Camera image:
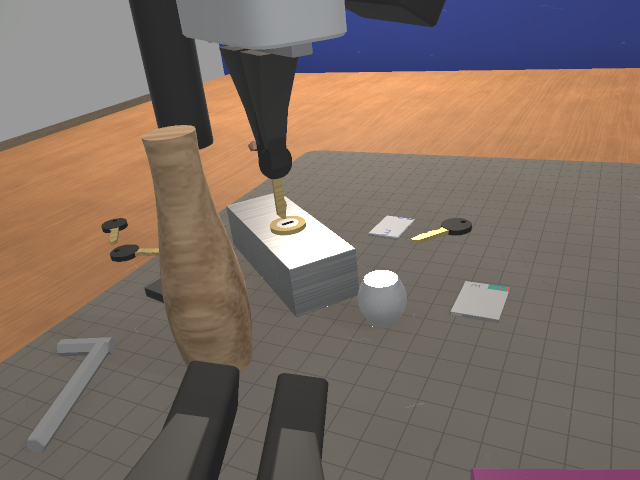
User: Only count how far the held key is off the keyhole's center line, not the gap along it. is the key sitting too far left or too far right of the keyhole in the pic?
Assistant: too far left
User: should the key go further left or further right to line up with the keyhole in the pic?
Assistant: further right
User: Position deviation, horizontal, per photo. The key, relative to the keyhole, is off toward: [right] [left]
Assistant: Left
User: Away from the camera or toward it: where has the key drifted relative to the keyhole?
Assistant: Away from it
